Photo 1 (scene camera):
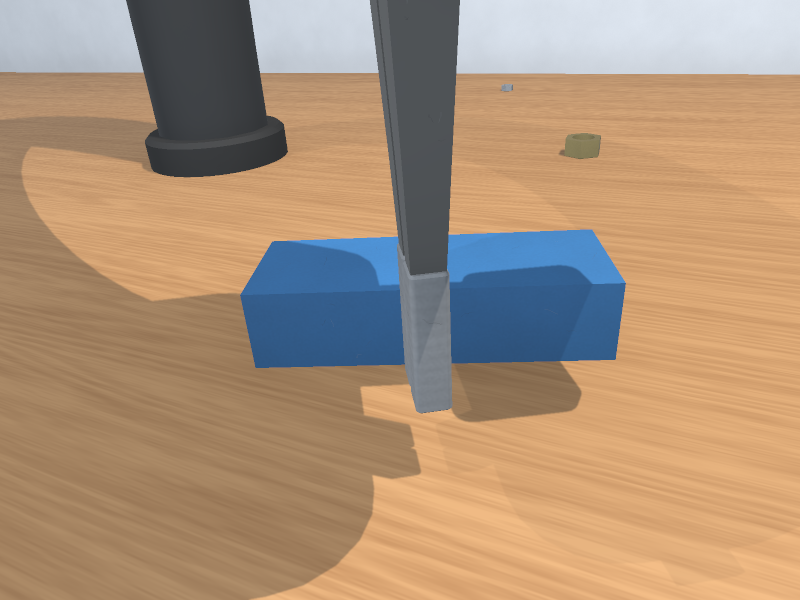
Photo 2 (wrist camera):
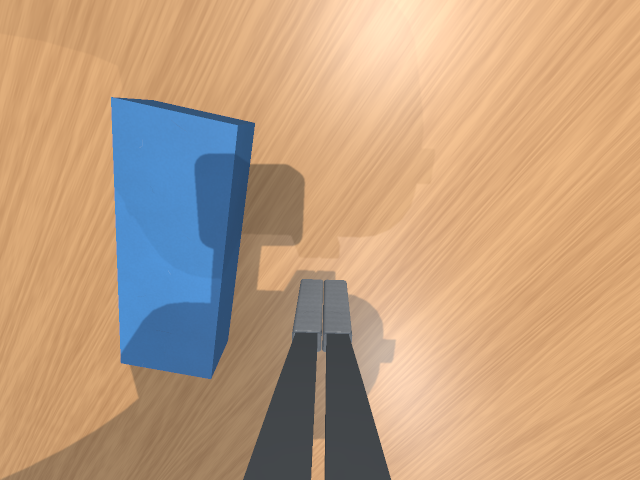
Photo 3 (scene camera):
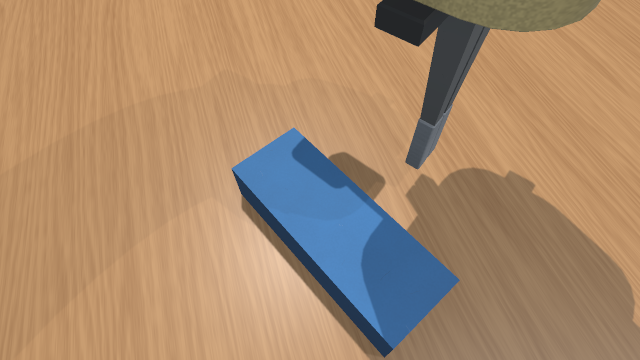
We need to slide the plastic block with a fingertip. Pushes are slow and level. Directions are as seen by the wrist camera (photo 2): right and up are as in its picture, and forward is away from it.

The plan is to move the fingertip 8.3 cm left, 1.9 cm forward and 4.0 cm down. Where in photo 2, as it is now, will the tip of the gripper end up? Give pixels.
(137, 371)

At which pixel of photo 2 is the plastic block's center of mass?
(184, 249)

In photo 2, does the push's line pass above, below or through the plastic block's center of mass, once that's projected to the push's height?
Below it

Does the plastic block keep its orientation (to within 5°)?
No.

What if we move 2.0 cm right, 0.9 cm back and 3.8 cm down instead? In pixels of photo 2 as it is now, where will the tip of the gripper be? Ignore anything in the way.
(378, 397)

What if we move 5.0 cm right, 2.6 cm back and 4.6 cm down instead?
(485, 451)

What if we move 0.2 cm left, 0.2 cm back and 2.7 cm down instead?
(317, 359)
